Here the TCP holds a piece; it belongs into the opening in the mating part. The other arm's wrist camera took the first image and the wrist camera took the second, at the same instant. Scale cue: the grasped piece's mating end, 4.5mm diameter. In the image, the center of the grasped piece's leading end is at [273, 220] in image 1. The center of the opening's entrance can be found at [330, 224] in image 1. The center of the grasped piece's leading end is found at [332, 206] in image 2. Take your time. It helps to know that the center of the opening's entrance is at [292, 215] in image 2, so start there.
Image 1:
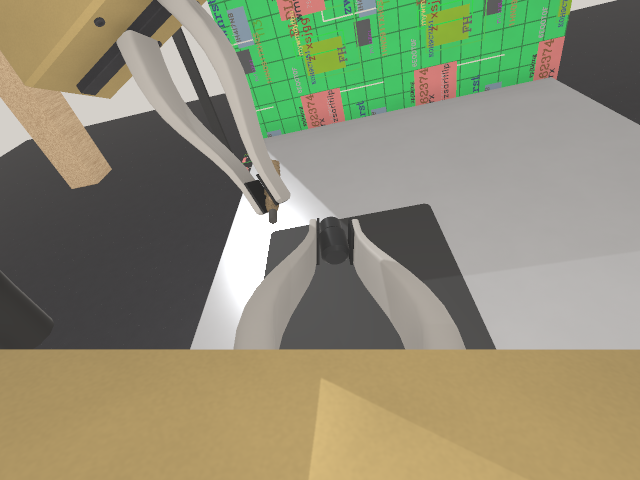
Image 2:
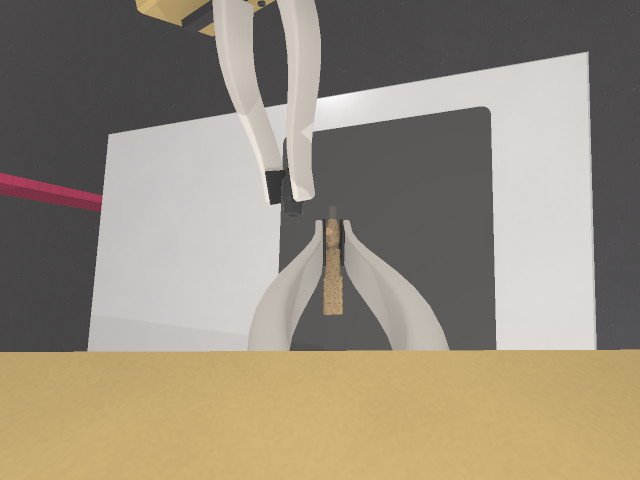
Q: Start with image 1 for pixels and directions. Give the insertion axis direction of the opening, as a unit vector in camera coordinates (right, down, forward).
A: [0.11, 0.72, -0.68]
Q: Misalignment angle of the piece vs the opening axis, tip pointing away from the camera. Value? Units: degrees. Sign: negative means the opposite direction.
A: 0
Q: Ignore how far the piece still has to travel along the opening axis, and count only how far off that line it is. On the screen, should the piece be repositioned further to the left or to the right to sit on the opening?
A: It should be repositioned further to the right.
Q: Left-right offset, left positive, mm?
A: 30.5 mm
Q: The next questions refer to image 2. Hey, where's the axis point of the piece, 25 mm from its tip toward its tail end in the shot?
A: [332, 252]
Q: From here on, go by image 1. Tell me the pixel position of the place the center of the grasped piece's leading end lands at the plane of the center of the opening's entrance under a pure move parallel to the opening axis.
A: [273, 223]
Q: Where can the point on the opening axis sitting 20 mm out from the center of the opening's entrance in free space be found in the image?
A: [325, 200]
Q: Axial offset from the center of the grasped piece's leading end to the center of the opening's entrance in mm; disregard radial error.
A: 1.9 mm
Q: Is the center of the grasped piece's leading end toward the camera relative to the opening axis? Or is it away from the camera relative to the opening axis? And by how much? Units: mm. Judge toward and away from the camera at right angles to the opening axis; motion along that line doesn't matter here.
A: 5.4 mm toward
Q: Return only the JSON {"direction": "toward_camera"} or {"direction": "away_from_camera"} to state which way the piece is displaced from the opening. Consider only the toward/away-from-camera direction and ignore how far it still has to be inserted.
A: {"direction": "toward_camera"}
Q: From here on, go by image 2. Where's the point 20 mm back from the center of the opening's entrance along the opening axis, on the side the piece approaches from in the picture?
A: [291, 248]
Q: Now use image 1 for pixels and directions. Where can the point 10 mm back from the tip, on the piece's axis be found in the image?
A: [272, 208]
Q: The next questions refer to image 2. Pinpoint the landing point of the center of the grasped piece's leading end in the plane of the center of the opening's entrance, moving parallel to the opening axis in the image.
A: [332, 203]
